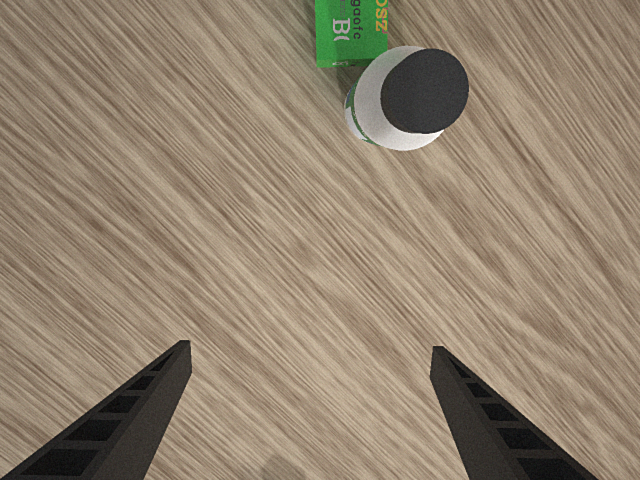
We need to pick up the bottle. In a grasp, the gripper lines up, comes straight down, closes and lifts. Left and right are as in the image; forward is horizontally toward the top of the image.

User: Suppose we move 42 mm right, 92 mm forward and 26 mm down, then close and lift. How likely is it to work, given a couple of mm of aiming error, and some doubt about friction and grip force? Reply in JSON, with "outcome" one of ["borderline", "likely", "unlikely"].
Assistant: {"outcome": "borderline"}

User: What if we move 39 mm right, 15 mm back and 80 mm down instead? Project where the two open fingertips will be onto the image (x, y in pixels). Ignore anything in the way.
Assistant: [309, 303] and [462, 306]

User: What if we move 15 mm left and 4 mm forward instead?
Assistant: [147, 345] and [389, 351]

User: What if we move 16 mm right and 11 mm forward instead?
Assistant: [234, 326] and [479, 332]
